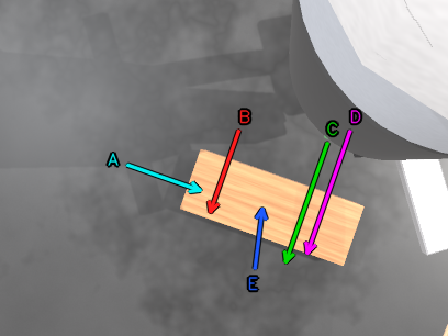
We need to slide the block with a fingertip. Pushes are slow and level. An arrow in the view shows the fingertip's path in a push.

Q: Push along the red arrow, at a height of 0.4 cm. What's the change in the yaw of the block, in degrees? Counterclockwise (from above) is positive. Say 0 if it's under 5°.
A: 44

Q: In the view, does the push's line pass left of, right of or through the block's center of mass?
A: Left of it

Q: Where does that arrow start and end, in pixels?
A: From (238, 130) to (210, 211)
